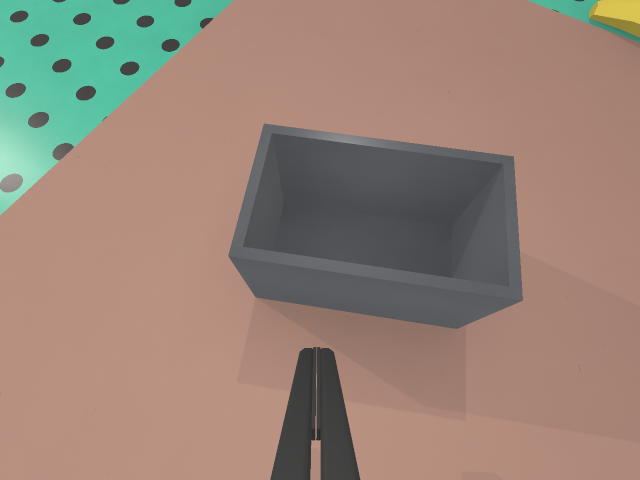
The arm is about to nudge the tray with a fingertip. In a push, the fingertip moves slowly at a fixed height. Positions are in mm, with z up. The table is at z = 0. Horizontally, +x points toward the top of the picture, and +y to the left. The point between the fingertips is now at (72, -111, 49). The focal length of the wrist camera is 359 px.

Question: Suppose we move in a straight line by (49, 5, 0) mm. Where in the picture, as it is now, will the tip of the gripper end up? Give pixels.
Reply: (303, 215)

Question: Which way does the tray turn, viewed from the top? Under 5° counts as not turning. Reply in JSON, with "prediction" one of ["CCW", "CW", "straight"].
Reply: {"prediction": "CW"}

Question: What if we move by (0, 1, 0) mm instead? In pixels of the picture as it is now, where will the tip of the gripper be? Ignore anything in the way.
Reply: (313, 352)

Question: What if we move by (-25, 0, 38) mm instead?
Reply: (316, 467)

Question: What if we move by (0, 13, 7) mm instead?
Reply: (273, 350)

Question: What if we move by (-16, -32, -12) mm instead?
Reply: (413, 407)
